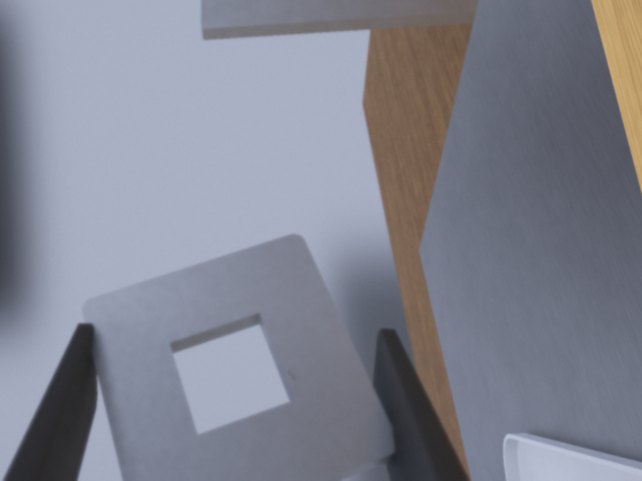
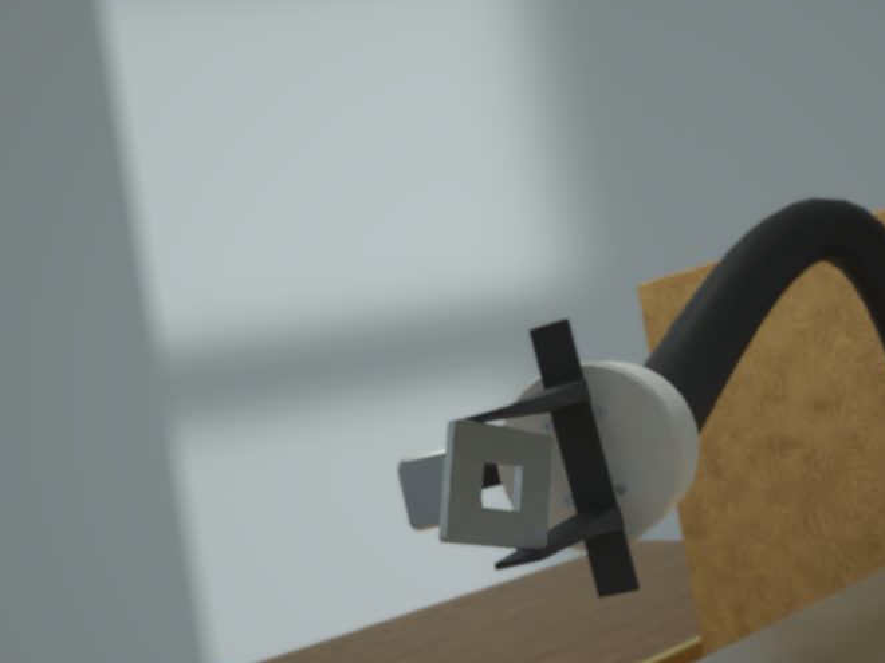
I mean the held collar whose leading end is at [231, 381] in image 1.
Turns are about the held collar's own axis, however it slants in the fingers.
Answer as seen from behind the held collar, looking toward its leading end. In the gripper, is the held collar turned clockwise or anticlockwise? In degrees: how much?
anticlockwise, 19°
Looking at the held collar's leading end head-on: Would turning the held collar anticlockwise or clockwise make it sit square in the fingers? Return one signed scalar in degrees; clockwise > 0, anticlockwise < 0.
-19
